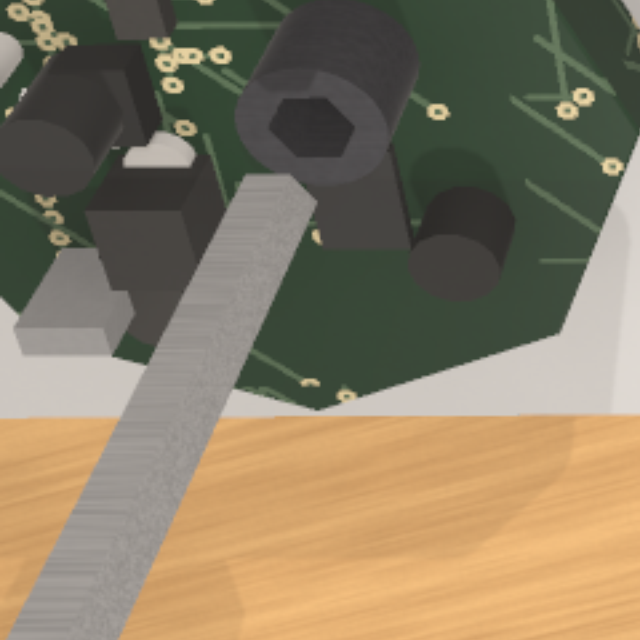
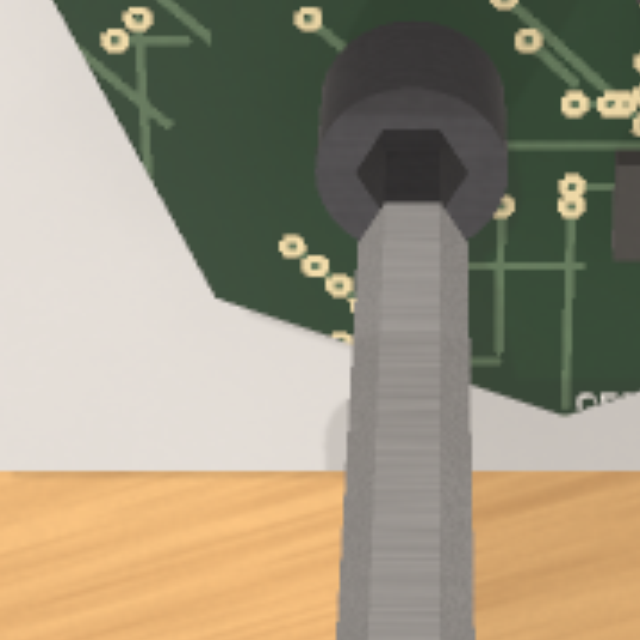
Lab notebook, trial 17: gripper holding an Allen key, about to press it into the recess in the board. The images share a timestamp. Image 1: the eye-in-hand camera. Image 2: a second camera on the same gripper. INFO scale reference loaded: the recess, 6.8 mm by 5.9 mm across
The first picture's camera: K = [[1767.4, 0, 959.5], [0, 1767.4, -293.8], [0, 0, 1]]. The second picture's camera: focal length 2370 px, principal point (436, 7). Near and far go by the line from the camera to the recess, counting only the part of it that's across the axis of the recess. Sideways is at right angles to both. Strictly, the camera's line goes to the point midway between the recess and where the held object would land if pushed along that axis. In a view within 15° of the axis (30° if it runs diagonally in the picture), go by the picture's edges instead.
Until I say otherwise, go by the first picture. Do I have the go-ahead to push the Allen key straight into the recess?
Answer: Yes. It's lined up and straight, so slide it straight in.
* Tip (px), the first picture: (276, 198)
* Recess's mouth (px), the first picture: (311, 128)
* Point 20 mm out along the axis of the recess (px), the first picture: (211, 334)
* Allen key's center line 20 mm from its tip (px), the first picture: (165, 428)
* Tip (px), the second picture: (412, 239)
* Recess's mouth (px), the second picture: (411, 172)
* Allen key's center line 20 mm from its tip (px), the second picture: (408, 460)
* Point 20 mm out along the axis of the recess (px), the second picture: (408, 372)
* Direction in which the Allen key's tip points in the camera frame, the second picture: [0.00, -0.46, 0.89]
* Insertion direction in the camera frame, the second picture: [0.00, -0.46, 0.89]
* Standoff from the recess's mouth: 7.4 mm
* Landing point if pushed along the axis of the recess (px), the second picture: (414, 171)
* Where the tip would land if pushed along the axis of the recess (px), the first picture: (310, 129)
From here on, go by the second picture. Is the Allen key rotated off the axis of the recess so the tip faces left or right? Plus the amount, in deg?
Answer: 0.1° right
